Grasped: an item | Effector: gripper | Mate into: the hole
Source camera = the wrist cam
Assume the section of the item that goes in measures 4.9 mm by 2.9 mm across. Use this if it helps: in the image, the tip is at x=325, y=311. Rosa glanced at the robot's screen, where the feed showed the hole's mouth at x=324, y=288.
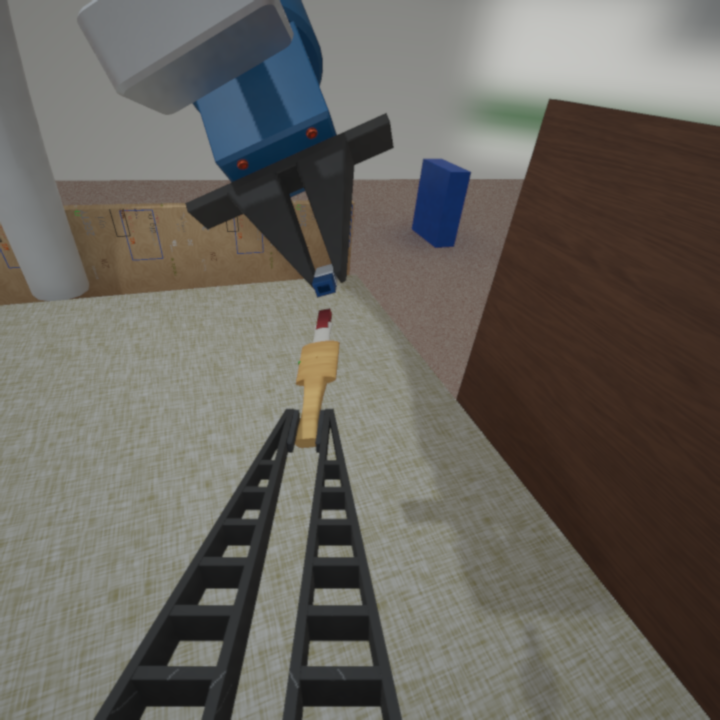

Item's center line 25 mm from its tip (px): x=319, y=357
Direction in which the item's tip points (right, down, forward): [0.04, -0.74, 0.67]
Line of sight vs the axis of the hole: 21 deg
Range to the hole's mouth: 17.3 cm
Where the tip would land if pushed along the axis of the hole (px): x=327, y=300
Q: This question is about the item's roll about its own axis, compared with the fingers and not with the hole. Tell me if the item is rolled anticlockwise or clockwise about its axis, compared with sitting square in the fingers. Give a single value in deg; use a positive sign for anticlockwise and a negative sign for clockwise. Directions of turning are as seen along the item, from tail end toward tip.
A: 15
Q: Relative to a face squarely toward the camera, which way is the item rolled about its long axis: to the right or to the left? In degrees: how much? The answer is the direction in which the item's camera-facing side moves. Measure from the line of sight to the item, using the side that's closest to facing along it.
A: 24 deg left
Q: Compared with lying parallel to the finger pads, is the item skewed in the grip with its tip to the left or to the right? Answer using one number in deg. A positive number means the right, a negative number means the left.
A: 2
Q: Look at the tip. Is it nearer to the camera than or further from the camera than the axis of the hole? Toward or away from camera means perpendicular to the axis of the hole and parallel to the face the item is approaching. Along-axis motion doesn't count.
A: Further
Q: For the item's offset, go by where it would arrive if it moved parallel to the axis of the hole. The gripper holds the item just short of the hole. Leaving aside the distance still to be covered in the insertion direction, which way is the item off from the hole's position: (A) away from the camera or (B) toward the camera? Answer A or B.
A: A
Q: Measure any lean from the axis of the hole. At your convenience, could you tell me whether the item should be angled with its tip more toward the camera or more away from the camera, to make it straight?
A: Away
